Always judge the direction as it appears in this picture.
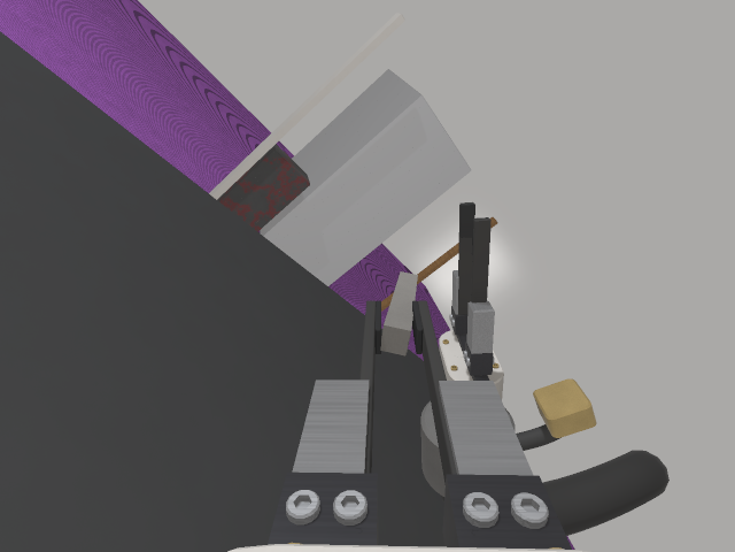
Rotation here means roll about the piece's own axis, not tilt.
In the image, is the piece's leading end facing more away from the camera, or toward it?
Away
